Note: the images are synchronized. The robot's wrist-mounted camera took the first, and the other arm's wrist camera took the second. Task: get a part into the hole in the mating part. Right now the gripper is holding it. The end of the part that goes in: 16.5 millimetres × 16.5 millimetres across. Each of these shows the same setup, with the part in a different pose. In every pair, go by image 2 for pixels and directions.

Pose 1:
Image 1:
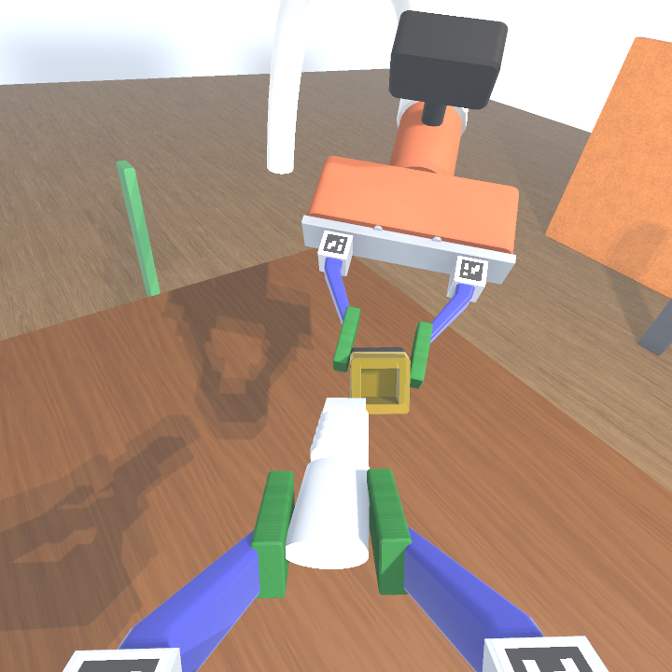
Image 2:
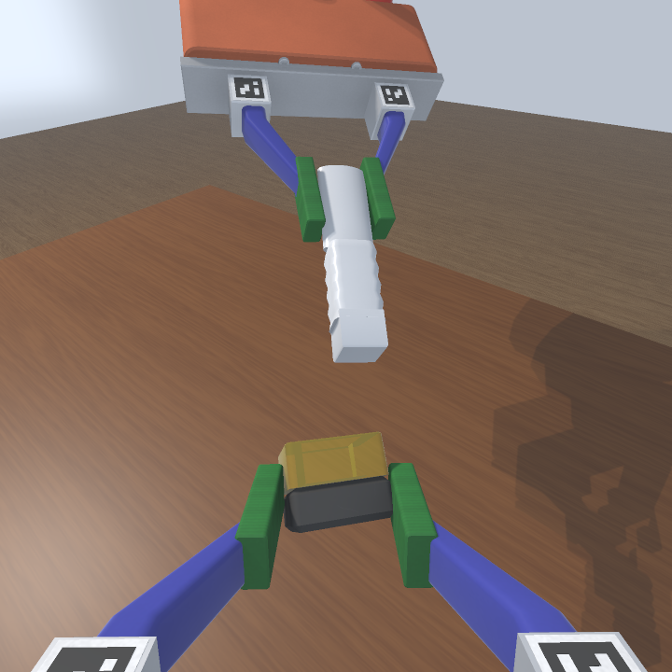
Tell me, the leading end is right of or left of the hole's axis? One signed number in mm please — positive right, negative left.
16.1

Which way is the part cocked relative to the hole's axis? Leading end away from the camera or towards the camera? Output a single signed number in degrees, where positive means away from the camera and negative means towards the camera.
-1

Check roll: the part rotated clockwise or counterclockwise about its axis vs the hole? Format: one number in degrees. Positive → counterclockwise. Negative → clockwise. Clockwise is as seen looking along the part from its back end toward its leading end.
0

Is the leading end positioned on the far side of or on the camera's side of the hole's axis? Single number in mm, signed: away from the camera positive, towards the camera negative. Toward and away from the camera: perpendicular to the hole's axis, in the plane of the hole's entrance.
6.6

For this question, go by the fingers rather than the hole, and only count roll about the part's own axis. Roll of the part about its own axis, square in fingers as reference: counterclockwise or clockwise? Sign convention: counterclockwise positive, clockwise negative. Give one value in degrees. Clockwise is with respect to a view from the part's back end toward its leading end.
0
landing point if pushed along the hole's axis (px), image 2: (375, 439)
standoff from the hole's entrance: 30.5 mm

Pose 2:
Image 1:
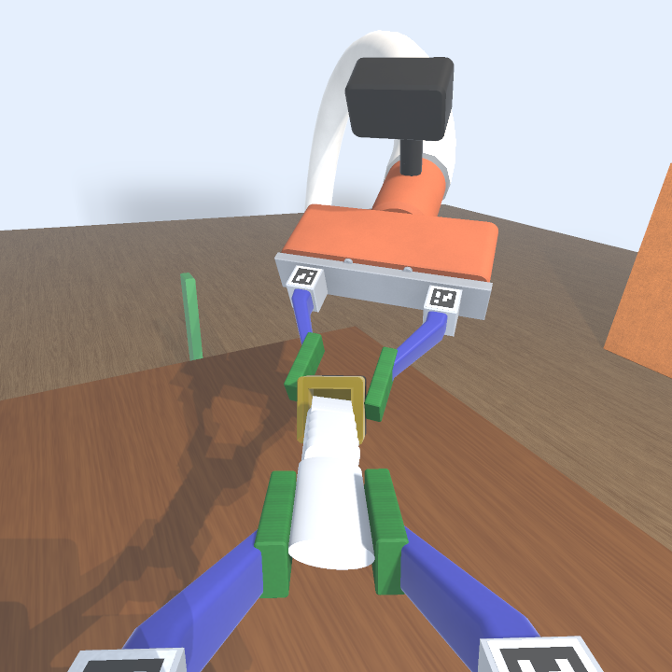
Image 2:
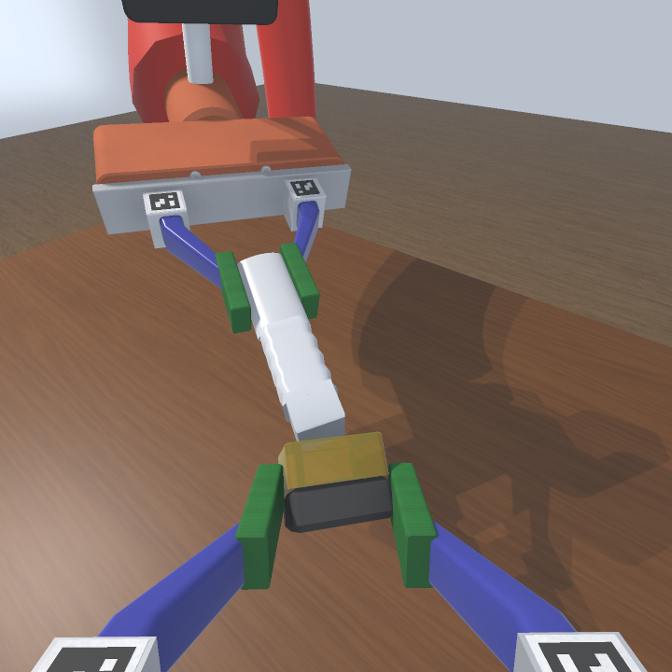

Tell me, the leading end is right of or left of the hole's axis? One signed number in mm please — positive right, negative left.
-0.9

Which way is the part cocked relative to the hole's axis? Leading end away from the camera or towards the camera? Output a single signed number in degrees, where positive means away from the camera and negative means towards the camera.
-14

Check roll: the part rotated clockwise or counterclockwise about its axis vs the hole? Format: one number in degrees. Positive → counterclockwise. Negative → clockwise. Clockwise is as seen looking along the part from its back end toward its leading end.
-9

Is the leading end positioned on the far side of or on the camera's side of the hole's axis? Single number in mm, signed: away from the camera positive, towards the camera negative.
1.7

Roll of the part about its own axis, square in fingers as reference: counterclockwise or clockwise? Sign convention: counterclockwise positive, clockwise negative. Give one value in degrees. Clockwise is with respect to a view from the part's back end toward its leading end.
-9
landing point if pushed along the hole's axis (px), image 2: (323, 445)
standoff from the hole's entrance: 3.6 mm
